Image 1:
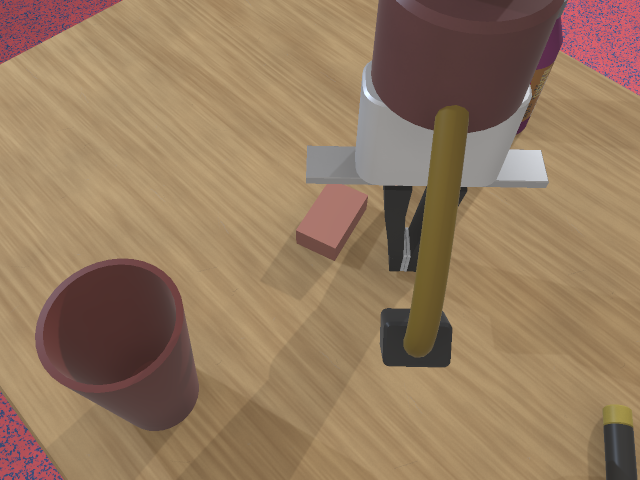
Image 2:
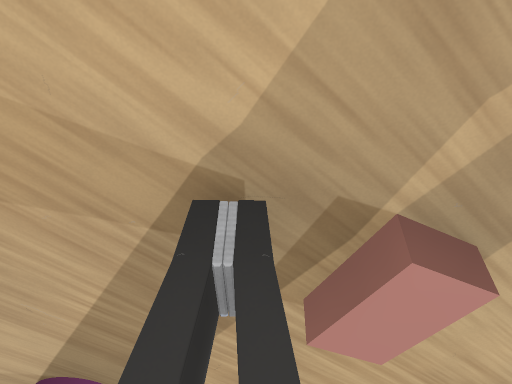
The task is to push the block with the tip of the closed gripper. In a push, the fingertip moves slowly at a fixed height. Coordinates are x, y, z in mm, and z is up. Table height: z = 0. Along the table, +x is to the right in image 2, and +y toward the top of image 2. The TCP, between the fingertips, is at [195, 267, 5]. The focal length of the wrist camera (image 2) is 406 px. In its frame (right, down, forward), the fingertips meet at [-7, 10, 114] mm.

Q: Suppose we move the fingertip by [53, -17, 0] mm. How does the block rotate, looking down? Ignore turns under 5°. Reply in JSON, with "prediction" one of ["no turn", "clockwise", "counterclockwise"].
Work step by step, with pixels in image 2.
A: The push goes from [231, 229] to [407, 269].
In image 2, it goes mostly right.
The center of mass is at [388, 297]. Projected to the push's height, it's at [386, 289].
The push's line passes above the center of mass.
Pushing right, above the center of mass, turns it clockwise.
Answer: {"prediction": "clockwise"}

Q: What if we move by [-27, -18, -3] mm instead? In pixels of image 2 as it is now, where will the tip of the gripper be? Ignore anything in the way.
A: [150, 258]

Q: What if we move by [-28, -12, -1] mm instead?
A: [139, 252]
